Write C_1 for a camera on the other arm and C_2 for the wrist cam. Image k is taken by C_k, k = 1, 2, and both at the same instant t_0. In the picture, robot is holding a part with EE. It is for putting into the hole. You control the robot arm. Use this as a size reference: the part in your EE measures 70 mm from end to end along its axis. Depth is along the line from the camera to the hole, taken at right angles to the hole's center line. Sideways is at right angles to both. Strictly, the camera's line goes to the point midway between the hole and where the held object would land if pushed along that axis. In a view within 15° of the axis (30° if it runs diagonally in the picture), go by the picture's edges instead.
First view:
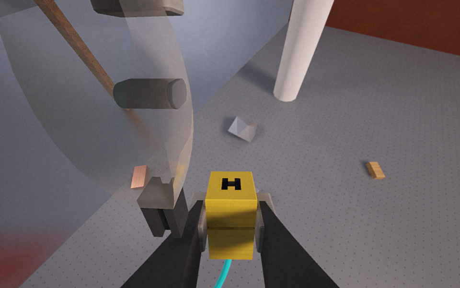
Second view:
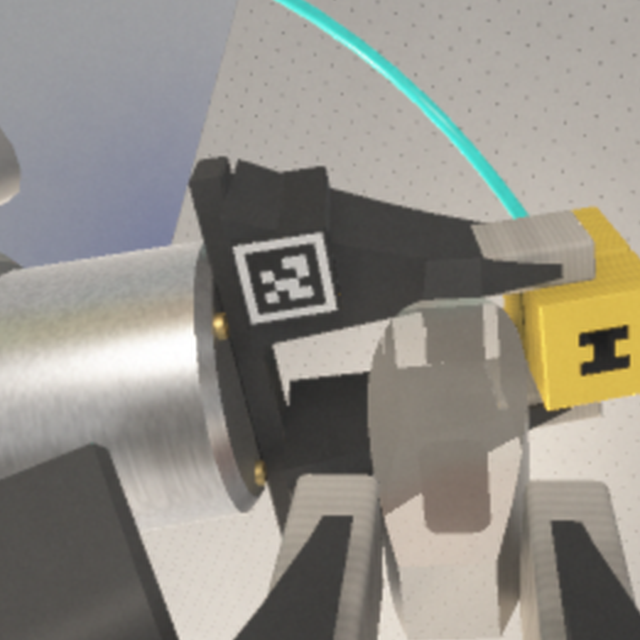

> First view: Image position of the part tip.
[172, 224]
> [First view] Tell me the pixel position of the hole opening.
[231, 183]
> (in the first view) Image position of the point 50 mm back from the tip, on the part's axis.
[122, 77]
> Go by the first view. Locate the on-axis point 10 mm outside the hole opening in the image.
[231, 167]
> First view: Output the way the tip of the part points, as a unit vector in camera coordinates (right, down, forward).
[0.01, 0.85, 0.53]
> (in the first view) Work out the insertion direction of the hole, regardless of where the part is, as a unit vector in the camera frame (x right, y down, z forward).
[0.00, 0.92, 0.39]
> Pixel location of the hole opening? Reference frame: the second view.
[604, 350]
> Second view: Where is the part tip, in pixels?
[454, 282]
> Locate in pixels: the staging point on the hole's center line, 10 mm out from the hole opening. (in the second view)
[621, 379]
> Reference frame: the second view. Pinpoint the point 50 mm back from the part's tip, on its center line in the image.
[452, 468]
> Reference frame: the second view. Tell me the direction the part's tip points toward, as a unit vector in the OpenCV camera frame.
[0.03, -0.42, 0.91]
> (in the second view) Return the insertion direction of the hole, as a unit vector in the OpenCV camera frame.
[-0.12, -0.41, 0.91]
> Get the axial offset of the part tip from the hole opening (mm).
2 mm
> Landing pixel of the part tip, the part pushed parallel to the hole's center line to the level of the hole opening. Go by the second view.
[453, 276]
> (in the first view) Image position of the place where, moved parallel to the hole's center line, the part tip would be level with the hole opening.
[173, 229]
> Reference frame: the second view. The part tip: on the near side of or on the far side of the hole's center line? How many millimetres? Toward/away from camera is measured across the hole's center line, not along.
near side, 29 mm
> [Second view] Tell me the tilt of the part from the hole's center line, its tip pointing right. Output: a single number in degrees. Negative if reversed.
+8
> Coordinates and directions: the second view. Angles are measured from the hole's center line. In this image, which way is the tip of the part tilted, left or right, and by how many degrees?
Right, 8 degrees
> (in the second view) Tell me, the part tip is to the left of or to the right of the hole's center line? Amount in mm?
left, 19 mm
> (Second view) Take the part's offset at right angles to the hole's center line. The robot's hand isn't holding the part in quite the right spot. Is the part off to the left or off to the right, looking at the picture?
It's off to the left.
